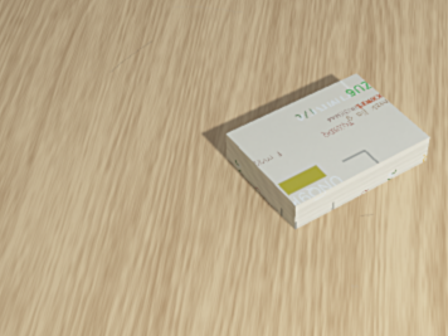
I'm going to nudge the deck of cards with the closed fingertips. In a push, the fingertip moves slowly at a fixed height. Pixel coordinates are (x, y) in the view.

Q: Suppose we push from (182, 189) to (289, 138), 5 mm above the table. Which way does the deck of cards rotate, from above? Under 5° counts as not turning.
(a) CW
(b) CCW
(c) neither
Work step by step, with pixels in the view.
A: In the view, it goes mostly right.
The center of mass is at (327, 147). Projected to the push's height, it's at (326, 151).
The push's line passes above the center of mass.
Pushing right, above the center of mass, turns it clockwise.
Answer: a
